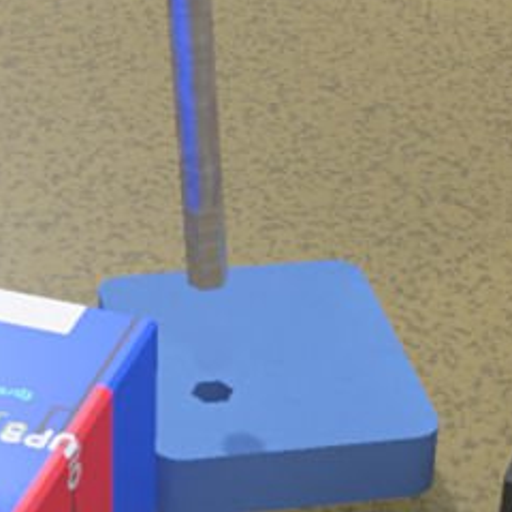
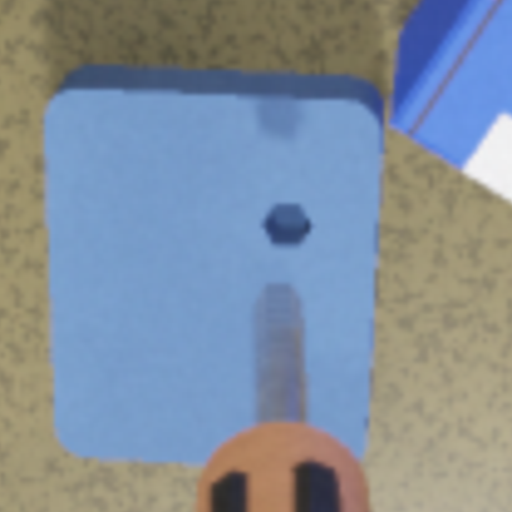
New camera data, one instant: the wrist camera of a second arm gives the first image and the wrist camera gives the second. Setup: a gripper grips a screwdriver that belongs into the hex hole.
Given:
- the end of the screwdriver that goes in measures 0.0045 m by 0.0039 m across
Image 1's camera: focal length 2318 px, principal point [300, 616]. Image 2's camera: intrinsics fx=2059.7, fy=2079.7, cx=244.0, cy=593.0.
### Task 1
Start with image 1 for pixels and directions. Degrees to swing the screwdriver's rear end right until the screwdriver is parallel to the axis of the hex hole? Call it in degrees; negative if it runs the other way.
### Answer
+5
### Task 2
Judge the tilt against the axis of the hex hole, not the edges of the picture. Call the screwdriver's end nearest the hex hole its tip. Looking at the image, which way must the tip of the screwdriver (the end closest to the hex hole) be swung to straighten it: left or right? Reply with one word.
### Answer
left
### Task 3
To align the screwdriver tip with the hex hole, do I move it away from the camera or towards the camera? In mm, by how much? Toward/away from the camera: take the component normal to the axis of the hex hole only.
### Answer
towards, 2.5 mm
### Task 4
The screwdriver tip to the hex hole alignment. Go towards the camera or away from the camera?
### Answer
towards
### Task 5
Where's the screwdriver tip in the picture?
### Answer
[208, 282]
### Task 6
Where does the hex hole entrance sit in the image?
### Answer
[212, 391]
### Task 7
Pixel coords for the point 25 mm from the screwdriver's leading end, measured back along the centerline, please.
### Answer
[193, 66]
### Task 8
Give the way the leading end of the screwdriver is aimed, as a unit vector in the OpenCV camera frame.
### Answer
[0.03, 0.77, 0.64]
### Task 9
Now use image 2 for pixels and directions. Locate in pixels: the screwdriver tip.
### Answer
[278, 301]
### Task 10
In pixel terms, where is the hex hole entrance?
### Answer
[287, 225]
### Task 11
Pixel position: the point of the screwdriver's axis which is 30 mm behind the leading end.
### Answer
[281, 452]
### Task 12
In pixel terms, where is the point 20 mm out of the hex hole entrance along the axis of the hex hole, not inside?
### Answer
[269, 307]
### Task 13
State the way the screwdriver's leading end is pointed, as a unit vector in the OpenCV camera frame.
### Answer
[0.01, -0.51, 0.86]
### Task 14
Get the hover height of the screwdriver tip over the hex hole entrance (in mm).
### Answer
12.2 mm
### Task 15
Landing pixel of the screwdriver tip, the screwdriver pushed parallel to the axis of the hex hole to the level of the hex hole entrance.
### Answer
[288, 252]
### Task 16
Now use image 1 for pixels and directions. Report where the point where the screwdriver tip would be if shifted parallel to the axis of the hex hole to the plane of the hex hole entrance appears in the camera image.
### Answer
[205, 378]
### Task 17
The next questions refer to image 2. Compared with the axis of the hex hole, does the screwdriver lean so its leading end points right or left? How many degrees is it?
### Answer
left, 5°
